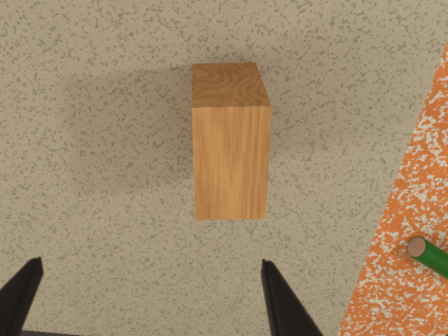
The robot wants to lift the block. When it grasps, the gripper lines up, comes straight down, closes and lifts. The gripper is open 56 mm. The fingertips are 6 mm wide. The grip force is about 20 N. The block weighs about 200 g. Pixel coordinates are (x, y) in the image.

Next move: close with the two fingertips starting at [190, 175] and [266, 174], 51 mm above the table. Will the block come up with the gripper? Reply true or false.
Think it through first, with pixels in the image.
Way in: clear.
The fingers overlap it by 26 mm from their tips.
Width at the pads: 48 mm
Once gripped, the pads press on it head-on.
Weight: about 200 g
Center of mass: [227, 137], 25 mm horizontally from the middle of where it's gripped
The pads can hold that.
Answer: true
